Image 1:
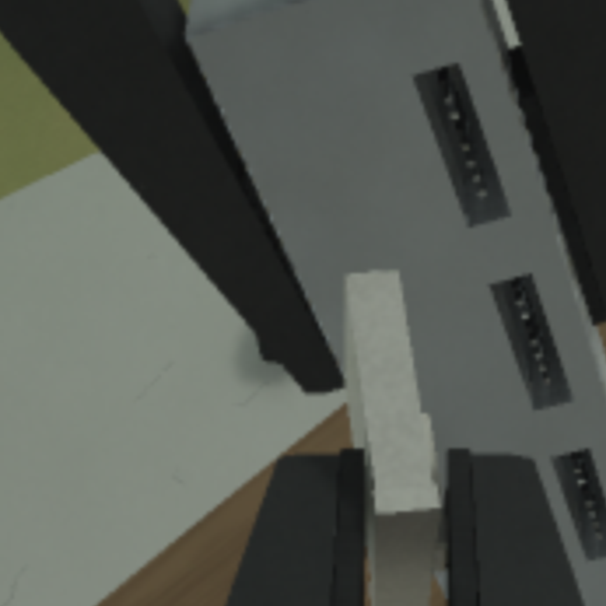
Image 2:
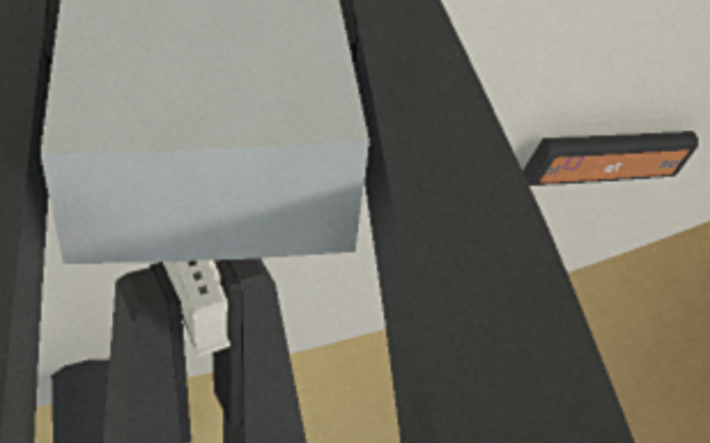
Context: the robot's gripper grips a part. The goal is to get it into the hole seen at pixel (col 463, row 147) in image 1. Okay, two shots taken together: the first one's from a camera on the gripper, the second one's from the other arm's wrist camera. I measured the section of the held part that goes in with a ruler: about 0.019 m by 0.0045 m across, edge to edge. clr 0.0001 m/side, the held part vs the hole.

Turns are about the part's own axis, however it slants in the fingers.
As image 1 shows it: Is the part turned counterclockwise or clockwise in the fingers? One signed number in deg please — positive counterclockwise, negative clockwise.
-2
